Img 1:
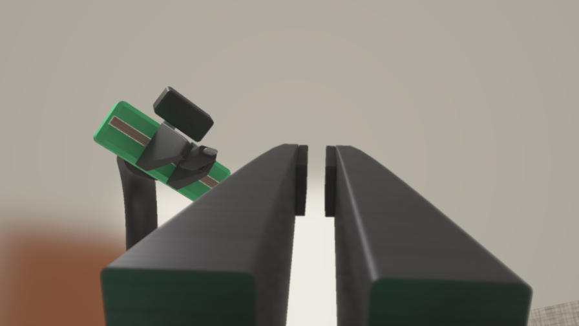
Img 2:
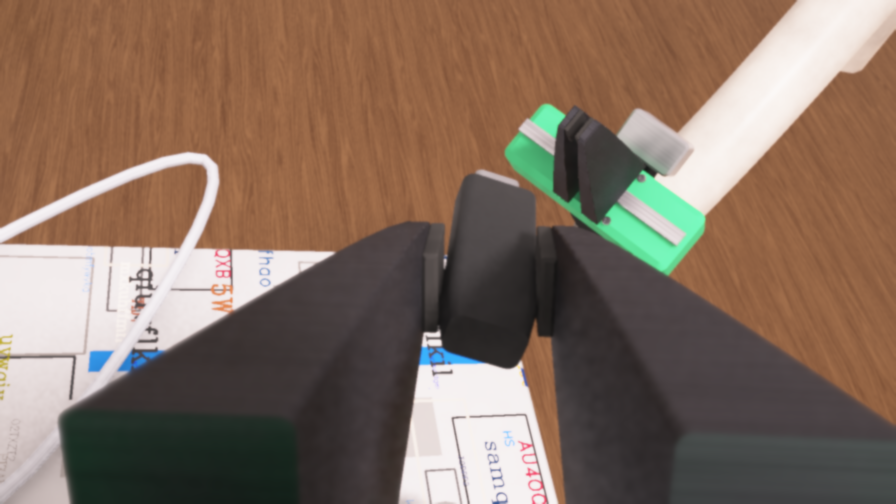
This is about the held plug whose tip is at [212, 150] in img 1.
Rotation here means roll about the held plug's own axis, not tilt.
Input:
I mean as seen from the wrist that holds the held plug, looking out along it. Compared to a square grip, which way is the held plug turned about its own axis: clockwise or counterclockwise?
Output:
clockwise

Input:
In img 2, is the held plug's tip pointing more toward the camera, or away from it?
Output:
away

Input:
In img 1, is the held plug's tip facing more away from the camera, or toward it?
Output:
toward
